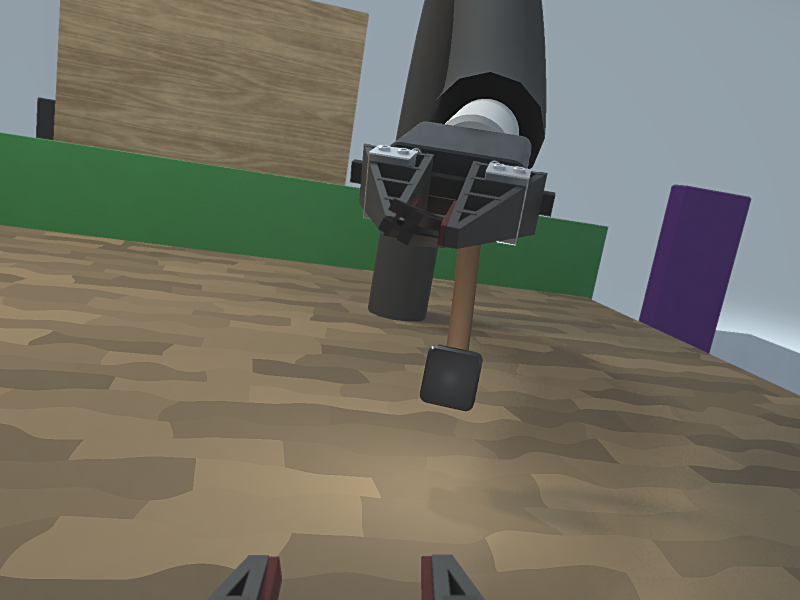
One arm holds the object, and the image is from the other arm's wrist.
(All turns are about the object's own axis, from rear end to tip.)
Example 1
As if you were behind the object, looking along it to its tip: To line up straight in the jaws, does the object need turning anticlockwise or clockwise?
clockwise

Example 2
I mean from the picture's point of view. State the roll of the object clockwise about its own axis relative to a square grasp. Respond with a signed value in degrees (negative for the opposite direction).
18

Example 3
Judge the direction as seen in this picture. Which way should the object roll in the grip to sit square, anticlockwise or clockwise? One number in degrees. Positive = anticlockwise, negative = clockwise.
18

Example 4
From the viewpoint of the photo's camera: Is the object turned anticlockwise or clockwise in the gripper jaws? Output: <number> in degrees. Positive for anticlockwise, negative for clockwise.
-18
